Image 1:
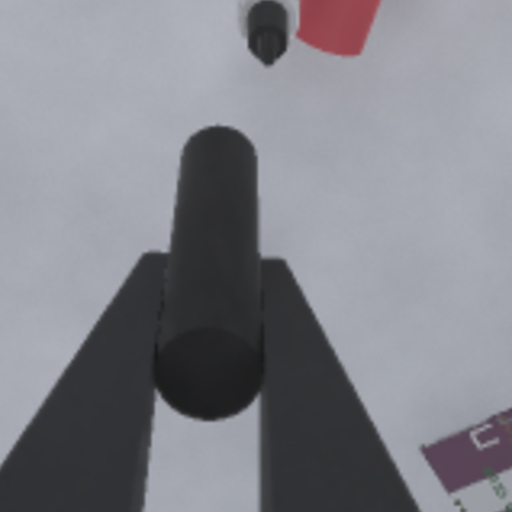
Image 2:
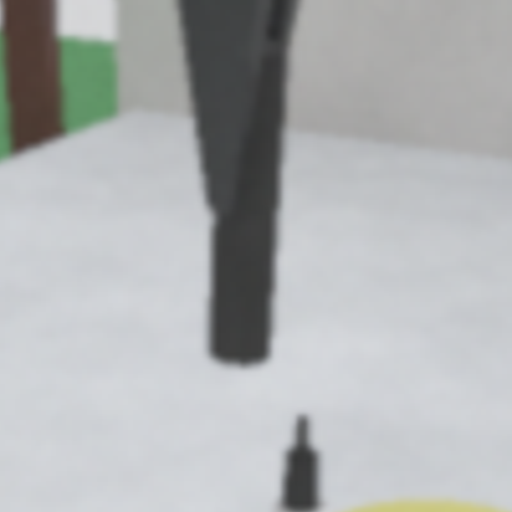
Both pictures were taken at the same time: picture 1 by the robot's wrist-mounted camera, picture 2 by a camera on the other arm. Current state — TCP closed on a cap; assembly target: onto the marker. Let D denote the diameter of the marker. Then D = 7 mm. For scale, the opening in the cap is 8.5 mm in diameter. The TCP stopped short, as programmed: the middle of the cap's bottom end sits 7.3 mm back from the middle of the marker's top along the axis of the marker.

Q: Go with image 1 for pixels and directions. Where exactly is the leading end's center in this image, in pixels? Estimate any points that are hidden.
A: x=219, y=160
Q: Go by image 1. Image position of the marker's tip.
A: x=268, y=60
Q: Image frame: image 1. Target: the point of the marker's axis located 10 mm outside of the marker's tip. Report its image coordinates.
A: x=268, y=87
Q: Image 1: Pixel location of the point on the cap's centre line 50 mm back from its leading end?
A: x=209, y=364
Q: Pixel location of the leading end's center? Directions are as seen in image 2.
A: x=239, y=355
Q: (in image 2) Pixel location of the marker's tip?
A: x=302, y=417
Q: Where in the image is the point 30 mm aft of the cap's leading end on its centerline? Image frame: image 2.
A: x=247, y=184
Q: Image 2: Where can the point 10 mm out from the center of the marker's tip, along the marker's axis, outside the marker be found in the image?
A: x=304, y=362
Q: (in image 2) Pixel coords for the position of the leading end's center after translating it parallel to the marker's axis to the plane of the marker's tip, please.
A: x=239, y=394
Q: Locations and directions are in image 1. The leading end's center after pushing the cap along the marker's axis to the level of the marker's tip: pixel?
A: x=220, y=137
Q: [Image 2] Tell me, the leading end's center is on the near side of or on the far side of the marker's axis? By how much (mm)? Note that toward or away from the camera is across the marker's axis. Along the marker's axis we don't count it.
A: Far side, 9.8 mm
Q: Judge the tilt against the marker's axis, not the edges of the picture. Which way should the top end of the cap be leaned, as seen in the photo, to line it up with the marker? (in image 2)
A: Left
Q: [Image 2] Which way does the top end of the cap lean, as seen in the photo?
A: Right
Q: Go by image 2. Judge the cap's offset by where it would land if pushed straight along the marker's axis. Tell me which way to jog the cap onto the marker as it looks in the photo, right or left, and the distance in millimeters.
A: Right, 11.3 millimeters
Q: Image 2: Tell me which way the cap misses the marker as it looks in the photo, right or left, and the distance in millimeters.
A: Left, 11.3 millimeters
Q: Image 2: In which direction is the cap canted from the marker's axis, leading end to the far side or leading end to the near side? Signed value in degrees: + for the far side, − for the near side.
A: +2
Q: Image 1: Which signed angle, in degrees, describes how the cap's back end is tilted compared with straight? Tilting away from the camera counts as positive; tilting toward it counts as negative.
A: -3°
